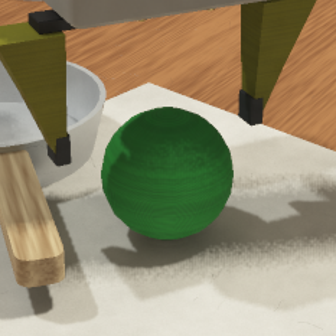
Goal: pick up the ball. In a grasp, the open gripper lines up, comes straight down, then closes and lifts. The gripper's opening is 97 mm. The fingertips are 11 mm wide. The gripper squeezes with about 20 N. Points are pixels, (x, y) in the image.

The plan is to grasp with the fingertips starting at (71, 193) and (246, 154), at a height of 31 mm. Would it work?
Yes.
